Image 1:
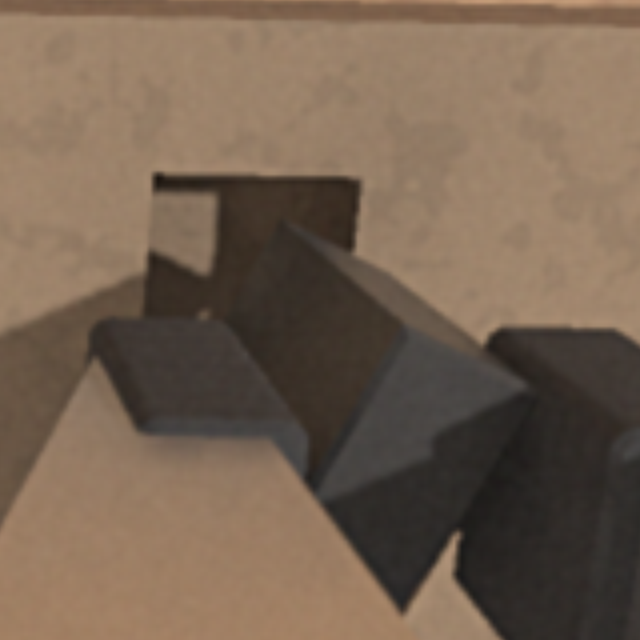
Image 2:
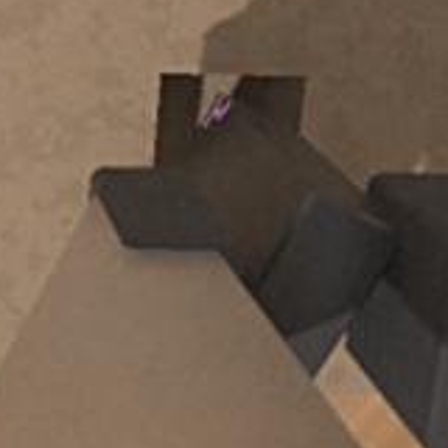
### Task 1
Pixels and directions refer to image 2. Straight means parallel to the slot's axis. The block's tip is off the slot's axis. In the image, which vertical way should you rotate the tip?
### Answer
Down
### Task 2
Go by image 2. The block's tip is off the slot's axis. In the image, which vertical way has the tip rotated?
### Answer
Up
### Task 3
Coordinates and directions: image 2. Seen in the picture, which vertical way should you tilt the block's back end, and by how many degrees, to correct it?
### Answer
Up, 2°
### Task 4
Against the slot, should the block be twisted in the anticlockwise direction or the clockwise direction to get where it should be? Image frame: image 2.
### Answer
anticlockwise
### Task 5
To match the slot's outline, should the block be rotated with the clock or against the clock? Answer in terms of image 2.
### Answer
against
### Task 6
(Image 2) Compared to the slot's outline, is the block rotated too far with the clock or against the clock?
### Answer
with
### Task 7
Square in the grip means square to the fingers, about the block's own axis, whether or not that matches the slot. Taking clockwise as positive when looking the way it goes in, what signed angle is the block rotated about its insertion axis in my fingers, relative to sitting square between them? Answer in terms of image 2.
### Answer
25°
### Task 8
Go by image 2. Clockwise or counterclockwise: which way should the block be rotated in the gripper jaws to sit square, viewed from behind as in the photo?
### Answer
Counterclockwise
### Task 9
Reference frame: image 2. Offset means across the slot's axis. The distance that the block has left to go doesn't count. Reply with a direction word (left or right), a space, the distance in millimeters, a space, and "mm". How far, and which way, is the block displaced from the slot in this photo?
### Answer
left 1.8 mm
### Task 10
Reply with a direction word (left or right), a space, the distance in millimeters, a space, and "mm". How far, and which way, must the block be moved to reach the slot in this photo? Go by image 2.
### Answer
right 1.8 mm
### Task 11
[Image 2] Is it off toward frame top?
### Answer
Yes
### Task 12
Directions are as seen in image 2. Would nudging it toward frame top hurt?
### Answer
Yes
